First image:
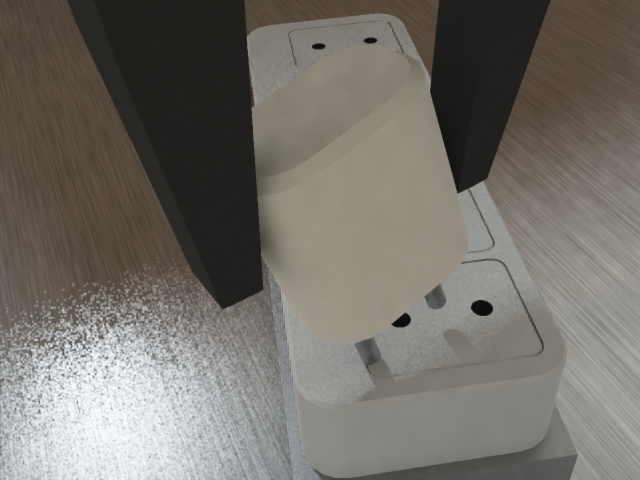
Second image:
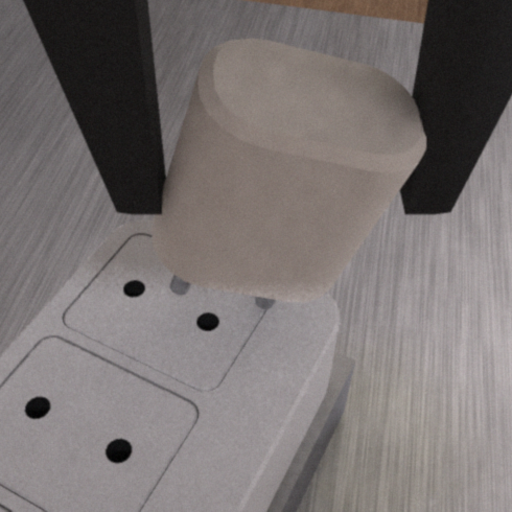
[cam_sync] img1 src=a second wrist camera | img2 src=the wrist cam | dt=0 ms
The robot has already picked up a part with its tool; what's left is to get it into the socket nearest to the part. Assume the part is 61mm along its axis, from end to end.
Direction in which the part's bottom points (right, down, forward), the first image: [0.32, 0.67, 0.67]
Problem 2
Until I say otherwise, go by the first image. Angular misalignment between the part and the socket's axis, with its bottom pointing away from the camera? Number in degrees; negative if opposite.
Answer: 6
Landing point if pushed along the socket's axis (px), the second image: [221, 303]
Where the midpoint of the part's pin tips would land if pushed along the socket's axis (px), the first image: [404, 338]
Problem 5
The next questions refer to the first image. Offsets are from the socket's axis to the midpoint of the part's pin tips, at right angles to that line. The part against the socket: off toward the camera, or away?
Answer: toward the camera
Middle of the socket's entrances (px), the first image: [441, 313]
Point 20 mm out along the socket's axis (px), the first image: [446, 248]
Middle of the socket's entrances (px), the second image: [170, 304]
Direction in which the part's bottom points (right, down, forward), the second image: [-0.28, 0.59, 0.75]
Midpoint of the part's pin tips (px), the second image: [221, 294]
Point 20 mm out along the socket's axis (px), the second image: [165, 244]
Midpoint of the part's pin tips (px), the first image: [404, 329]
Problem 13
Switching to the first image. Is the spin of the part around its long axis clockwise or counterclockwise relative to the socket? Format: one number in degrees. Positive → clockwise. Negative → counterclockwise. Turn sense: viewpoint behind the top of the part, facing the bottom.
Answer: -27
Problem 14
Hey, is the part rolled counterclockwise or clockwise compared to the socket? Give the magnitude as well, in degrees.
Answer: Counterclockwise, 27°
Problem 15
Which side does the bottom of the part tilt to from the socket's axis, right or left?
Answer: Right
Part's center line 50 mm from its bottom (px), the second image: [296, 142]
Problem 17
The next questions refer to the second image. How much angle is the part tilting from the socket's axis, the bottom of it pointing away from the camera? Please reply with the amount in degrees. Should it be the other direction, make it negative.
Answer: 8
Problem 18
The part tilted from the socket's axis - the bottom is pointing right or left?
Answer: Left
